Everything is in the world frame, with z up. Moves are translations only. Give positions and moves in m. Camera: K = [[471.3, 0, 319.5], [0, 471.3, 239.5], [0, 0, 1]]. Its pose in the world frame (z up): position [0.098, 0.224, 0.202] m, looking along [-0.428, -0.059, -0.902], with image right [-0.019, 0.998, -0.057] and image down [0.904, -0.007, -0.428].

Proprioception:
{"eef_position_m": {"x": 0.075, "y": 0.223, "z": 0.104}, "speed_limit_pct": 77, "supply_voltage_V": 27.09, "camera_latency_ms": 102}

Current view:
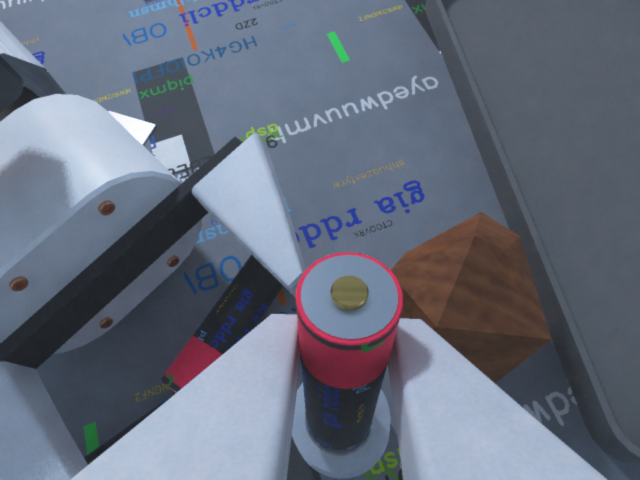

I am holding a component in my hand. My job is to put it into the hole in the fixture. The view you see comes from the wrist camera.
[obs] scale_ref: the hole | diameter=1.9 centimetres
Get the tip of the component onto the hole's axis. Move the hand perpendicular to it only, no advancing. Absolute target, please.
{"x": 0.075, "y": 0.223, "z": 0.104}
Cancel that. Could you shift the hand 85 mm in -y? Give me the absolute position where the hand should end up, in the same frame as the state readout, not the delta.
{"x": 0.075, "y": 0.138, "z": 0.104}
